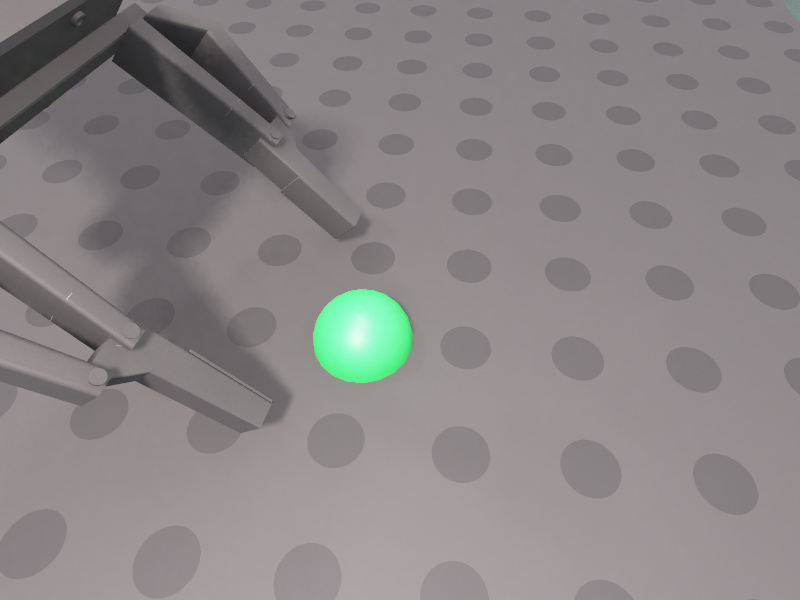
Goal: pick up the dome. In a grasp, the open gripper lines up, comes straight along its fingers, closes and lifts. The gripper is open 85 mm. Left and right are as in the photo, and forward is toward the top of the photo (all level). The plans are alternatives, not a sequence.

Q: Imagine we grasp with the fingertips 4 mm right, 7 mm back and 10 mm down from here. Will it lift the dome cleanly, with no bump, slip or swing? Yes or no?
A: No

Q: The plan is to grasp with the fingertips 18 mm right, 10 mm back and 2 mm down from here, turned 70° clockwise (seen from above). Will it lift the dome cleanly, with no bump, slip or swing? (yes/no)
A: yes

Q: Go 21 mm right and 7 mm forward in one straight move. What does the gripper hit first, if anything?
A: Nothing
